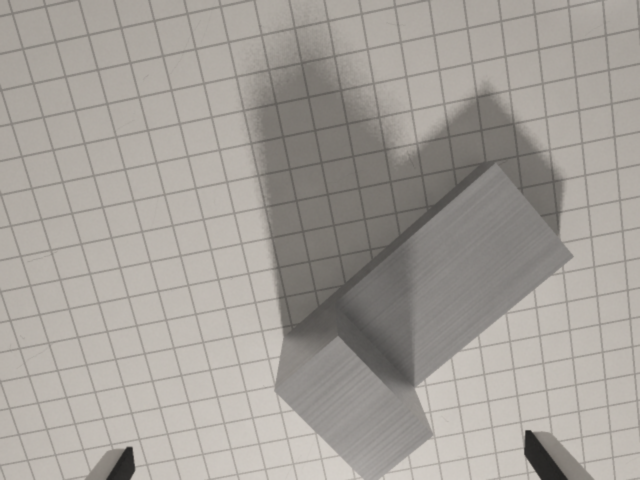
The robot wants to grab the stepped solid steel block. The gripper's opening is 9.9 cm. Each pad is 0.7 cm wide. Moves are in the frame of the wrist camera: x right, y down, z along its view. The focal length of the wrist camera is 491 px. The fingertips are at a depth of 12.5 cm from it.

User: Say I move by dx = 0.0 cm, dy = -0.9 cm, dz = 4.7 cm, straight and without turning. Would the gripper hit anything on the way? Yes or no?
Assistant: No

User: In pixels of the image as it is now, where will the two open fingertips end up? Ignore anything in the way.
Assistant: (184, 372) and (467, 361)
